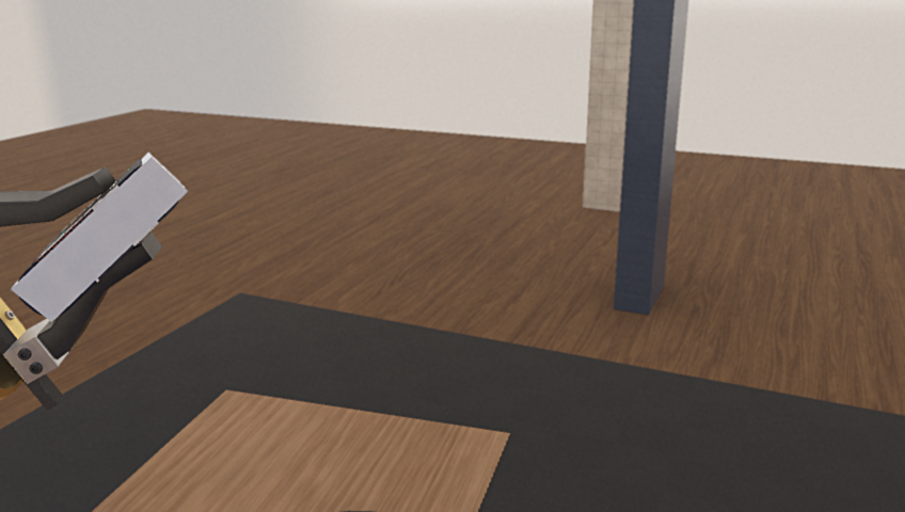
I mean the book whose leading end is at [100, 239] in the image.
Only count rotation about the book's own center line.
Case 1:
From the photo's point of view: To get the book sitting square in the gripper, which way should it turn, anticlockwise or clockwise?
Clockwise

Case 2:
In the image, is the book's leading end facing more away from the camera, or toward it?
Toward

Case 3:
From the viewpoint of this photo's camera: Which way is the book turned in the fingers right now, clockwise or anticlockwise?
Anticlockwise
